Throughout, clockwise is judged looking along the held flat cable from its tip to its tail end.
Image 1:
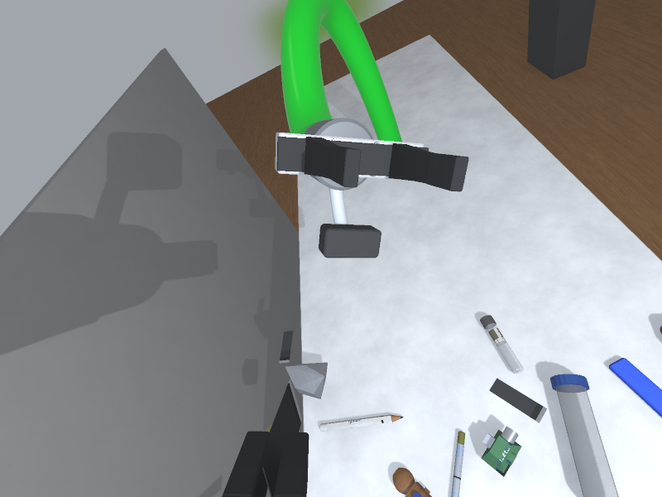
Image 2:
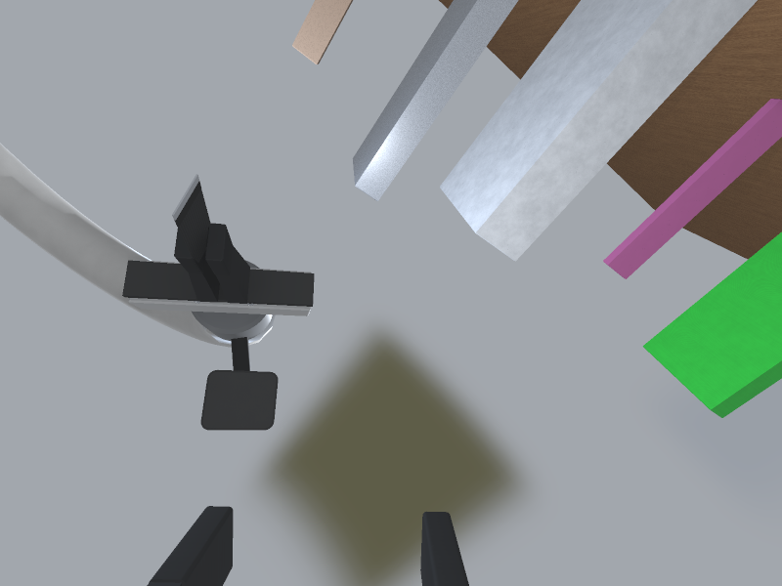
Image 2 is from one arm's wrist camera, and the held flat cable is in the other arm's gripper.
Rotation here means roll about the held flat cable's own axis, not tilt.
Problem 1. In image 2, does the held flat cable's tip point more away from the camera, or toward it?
toward

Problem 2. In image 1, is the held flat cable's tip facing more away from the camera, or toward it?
away

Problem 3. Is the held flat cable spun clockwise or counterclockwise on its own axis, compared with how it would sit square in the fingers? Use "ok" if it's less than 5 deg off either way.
clockwise

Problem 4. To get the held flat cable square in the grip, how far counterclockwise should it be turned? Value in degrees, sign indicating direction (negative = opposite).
+18.6
